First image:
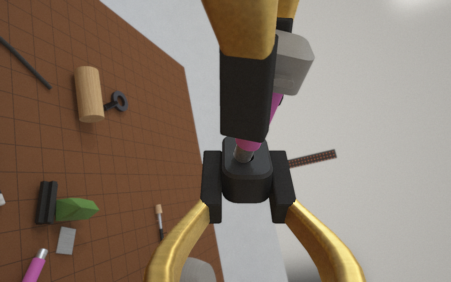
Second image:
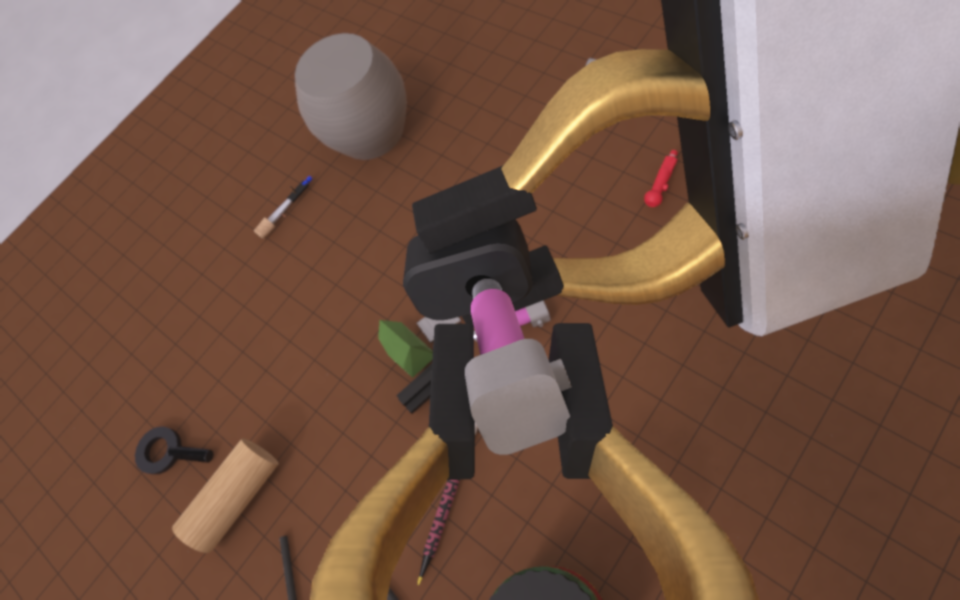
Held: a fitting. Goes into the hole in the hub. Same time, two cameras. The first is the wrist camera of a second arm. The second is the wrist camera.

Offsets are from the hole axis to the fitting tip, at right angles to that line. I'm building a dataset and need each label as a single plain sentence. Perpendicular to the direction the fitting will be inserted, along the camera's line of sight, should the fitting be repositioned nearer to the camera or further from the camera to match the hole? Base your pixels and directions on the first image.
It should be repositioned further from the camera.
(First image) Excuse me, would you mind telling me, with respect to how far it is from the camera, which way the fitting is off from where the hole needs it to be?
Too near the camera
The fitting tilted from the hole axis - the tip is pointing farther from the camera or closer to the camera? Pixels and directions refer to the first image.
farther
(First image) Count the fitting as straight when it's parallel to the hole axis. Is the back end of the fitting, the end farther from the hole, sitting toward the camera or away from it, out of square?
Toward the camera
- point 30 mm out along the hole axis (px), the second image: [483, 367]
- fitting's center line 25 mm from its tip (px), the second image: [499, 336]
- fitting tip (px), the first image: [242, 156]
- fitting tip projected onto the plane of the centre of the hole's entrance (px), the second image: [486, 288]
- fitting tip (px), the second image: [487, 291]
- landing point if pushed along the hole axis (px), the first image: [241, 158]
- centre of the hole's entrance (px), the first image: [244, 156]
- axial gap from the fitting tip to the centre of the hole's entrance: 0.13 cm
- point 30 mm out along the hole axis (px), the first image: [247, 98]
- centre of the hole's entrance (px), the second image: [481, 287]
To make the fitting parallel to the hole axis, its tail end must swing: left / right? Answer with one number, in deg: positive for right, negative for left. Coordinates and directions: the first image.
-13
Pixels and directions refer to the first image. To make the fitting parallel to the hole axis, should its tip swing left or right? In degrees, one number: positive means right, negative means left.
13
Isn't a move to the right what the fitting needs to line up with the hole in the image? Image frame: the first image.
Yes
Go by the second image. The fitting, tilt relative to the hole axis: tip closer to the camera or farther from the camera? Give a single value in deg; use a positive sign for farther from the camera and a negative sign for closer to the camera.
15
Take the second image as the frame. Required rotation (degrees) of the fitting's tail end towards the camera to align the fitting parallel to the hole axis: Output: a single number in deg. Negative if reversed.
-15
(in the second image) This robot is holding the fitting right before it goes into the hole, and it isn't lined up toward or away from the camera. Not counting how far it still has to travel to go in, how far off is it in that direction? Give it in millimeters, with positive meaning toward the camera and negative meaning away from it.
-0.6 mm
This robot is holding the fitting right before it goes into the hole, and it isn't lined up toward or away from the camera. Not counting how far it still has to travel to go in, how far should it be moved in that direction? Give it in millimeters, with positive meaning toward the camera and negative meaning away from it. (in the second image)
+0.6 mm
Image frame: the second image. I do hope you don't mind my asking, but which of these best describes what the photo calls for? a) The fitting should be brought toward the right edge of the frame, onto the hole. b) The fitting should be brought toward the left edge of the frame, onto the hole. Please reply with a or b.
b
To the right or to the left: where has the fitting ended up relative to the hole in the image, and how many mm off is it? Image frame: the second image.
To the right, 1.6 mm
